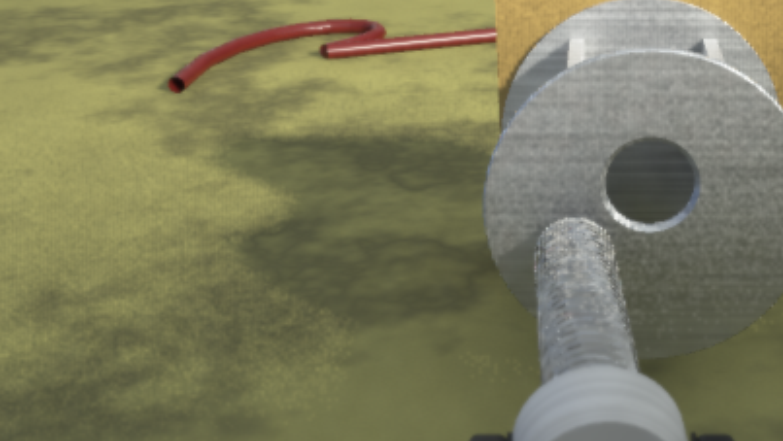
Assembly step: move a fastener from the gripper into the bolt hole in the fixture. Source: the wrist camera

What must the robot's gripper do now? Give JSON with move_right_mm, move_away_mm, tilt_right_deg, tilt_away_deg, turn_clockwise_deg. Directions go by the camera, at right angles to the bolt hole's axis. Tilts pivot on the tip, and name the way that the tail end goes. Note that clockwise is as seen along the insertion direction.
{"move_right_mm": 15.1, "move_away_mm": -13.2, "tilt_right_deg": -4, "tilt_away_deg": 0, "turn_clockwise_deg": 0}

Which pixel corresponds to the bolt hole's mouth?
(650, 185)

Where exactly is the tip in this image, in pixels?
(573, 252)

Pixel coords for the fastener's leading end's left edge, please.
(537, 254)

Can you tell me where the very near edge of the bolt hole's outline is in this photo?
(649, 142)

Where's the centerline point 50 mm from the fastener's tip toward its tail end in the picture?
(590, 380)

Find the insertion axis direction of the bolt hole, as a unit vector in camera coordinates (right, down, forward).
[0.00, -0.42, 0.91]

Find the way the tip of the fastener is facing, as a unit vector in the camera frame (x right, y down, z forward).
[-0.08, -0.42, 0.90]

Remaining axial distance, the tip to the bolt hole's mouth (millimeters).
1.6 mm

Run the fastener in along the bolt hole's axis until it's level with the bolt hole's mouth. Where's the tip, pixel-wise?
(574, 249)

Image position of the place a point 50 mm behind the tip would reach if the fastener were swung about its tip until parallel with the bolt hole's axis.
(566, 381)
